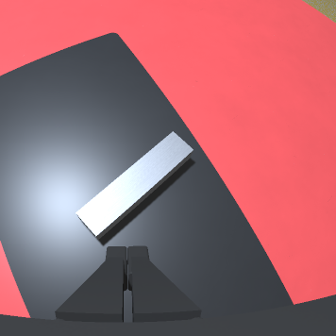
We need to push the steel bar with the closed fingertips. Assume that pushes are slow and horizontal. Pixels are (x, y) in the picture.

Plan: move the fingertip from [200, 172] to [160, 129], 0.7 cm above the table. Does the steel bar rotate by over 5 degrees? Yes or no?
Yes
